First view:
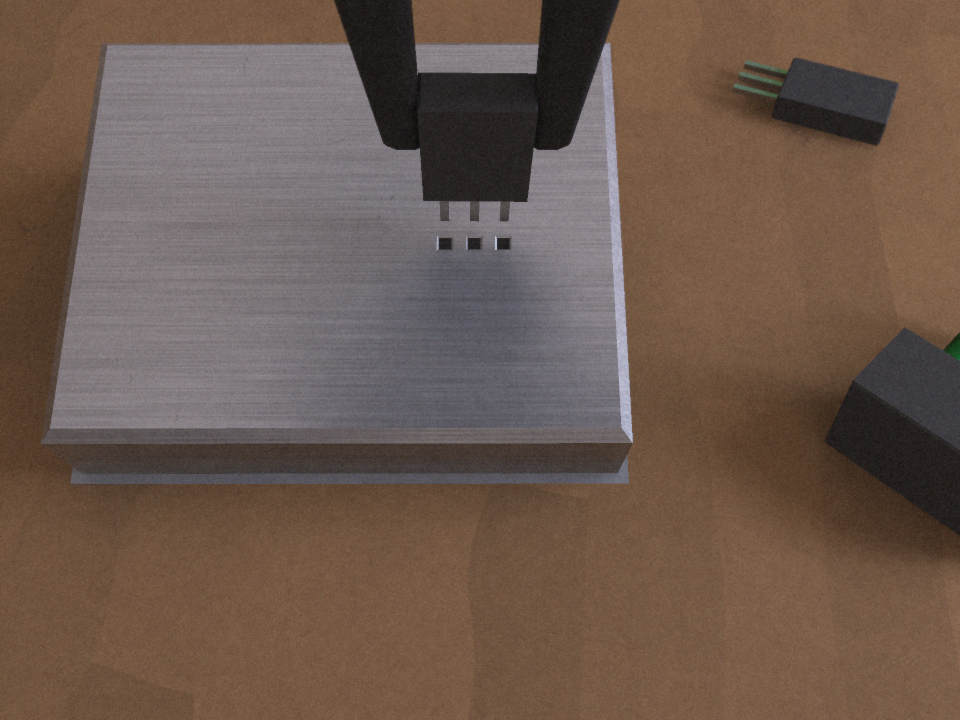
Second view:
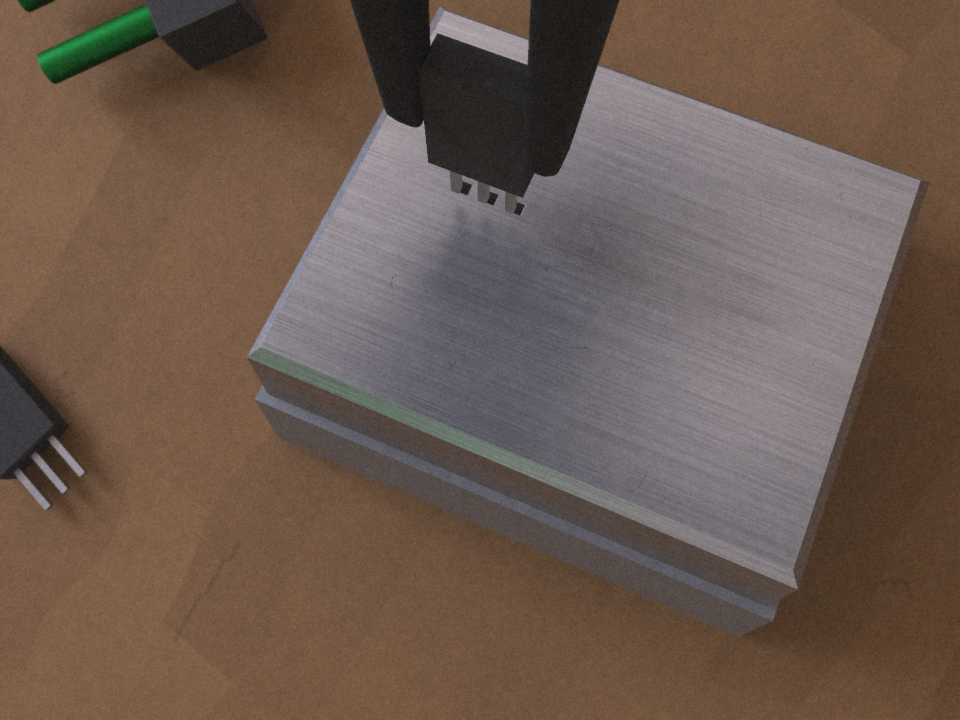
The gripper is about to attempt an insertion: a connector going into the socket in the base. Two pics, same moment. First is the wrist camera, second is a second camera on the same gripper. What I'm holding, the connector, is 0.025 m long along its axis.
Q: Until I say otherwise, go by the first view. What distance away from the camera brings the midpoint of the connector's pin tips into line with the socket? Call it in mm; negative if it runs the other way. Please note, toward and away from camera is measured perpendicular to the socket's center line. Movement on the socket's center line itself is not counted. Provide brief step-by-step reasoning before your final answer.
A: The first view: tip at (474, 217), socket at (474, 242)
The second view: tip at (483, 199), socket at (490, 196)
Let g be the gap along the axis, d the offset away from the first view's camera, and s the offset to the right in the first view
s ≈ 0.0 mm
In the first view it looks 3.0 mm out along the axis: 0.46 g + 0.89 d = 3.0
In the second view it looks -0.3 mm out along the axis: 0.5 g - 0.81 d + 0.32 s = -0.3
Solving: g = 2.6 mm, d = 2.0 mm
Answer: -2.0

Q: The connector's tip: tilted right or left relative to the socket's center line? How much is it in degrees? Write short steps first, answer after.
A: Tip at (474, 217)
20 mm back along its center line: (476, 120)
If it were straight, that would be at (474, 120)
The difference has a component of 2.9 px right
At about 9.97 px/mm, that's 2.9 / 9.97 = 0.3 mm
Its back end leans asin(0.3 / 20) = 1° that way, so its tip points left
Answer: left, 1°

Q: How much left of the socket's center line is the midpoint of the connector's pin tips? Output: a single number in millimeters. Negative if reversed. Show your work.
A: Tip at (474, 217), socket at (474, 242)
Gap along the axis ≈ 2.7 mm
Pushed straight in, it lands at (474, 228)
Its miss has a component of 0.4 px right
Scale that way ≈ 8.31 px/mm
Offset = 0.4 / 8.31 = 0.0 mm
Answer: 0.0
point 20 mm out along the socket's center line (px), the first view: (473, 152)
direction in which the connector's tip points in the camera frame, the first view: [-0.01, 0.35, 0.94]
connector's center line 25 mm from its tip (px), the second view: (481, 68)
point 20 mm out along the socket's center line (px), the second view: (492, 100)
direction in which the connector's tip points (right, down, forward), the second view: [0.01, 0.36, 0.93]
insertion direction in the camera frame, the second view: [0.00, 0.35, 0.94]
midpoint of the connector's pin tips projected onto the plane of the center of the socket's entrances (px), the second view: (483, 210)

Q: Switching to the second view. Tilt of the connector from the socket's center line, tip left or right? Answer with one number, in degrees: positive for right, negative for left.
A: 1

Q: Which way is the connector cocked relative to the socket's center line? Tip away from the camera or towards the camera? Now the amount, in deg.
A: 0°
